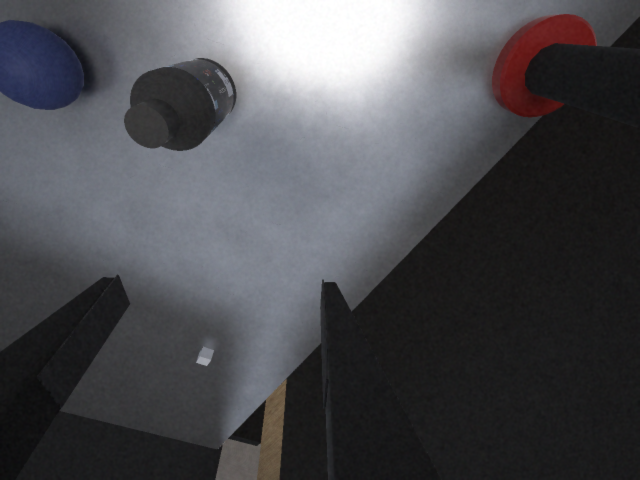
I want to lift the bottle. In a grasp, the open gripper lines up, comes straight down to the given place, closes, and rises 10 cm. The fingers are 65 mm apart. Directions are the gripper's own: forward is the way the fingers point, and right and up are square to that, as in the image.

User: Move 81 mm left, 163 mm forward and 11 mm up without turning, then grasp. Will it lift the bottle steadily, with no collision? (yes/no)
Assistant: yes

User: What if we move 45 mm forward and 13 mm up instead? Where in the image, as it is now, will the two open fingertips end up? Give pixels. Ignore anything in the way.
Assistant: [168, 195] and [319, 200]

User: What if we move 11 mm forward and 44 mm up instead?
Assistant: [97, 146] and [327, 155]

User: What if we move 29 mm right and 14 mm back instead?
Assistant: [203, 323] and [417, 326]

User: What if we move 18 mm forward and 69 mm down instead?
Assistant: [183, 368] and [313, 369]
